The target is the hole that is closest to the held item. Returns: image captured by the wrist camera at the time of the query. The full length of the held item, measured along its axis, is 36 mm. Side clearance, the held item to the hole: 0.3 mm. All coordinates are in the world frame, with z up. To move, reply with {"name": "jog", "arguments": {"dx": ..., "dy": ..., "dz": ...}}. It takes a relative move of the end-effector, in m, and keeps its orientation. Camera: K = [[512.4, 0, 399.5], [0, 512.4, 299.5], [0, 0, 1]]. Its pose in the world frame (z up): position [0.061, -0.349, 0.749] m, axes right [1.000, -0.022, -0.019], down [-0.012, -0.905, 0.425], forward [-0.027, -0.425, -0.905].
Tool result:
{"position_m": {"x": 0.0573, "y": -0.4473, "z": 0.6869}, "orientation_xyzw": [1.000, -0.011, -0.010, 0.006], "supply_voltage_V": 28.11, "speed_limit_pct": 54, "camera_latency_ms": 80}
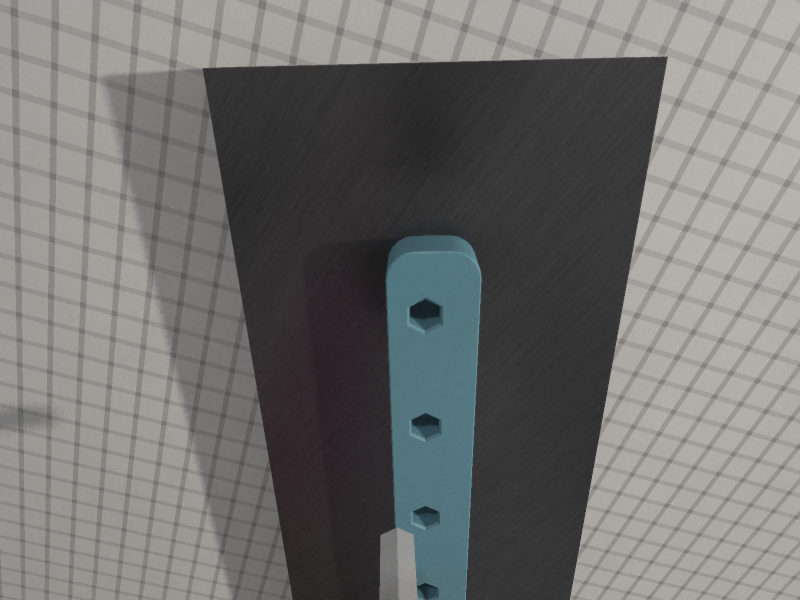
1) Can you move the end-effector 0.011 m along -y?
{"name": "jog", "arguments": {"dx": 0.0000, "dy": -0.0110, "dz": 0.0000}}
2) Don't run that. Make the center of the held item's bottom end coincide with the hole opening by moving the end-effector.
{"name": "jog", "arguments": {"dx": 0.0074, "dy": 0.0034, "dz": -0.0355}}
